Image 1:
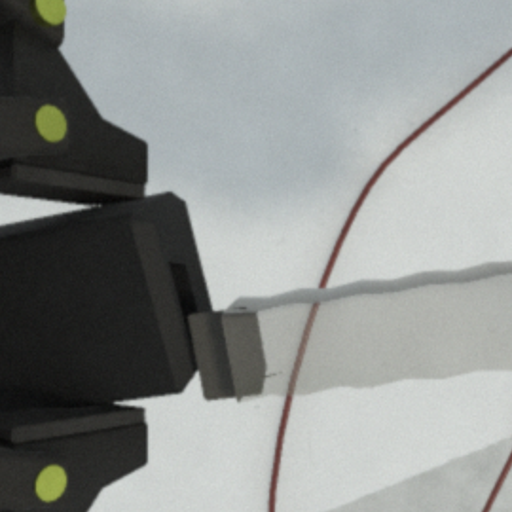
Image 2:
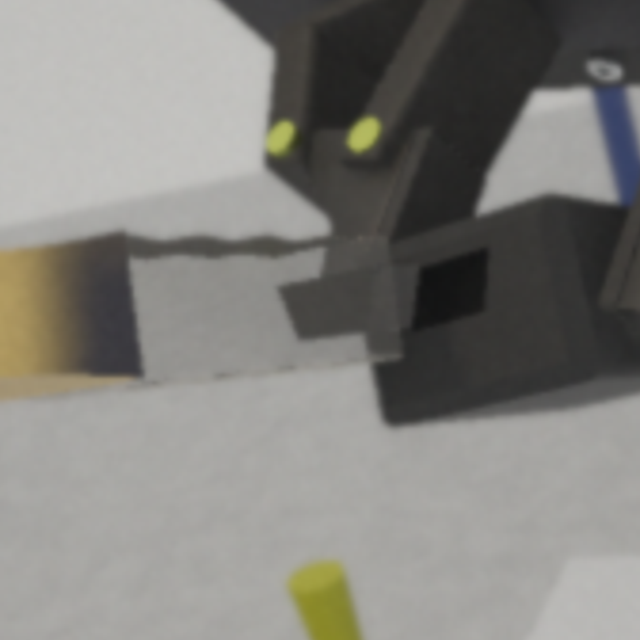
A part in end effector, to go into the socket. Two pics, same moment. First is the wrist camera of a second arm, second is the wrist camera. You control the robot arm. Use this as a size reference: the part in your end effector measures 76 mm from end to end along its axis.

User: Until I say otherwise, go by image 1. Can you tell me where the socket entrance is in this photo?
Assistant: (186, 299)
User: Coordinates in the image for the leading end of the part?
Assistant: (201, 352)
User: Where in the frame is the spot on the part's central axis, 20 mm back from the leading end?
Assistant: (332, 335)
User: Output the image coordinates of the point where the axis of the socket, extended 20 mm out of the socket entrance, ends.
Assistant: (317, 277)
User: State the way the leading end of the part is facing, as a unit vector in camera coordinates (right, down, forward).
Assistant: [-0.98, 0.14, 0.17]
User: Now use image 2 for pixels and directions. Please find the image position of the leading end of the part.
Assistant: (375, 303)
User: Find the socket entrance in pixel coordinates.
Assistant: (441, 292)
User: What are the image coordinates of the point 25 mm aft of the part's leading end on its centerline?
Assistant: (229, 311)
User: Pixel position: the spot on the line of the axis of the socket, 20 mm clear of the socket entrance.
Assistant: (335, 288)
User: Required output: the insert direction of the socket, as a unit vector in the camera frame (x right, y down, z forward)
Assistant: [0.60, -0.02, 0.80]
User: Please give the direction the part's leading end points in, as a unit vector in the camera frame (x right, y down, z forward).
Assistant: [0.62, -0.06, 0.78]
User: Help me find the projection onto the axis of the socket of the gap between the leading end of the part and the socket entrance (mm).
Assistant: 0
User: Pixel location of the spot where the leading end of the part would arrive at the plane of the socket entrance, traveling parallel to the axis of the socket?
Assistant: (377, 303)
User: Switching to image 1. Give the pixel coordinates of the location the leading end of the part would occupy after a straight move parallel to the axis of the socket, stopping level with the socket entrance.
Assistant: (198, 353)
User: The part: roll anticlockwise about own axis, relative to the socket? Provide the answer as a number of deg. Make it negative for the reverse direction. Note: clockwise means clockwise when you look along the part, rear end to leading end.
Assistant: -5.9
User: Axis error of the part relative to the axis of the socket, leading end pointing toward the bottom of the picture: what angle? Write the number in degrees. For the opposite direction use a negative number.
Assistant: -1.1
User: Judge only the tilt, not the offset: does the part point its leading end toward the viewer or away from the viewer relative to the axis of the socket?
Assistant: toward
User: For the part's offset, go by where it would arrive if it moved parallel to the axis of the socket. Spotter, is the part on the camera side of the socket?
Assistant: No
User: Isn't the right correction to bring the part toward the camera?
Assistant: Yes
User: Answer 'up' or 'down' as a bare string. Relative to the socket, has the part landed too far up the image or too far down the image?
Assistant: down
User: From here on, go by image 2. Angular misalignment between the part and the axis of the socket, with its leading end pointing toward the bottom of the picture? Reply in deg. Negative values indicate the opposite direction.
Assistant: -2.6
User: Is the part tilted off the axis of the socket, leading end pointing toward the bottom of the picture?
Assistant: no
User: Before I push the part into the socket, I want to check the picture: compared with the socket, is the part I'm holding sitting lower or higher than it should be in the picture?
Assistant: lower
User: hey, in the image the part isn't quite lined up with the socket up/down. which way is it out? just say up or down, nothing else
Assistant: down
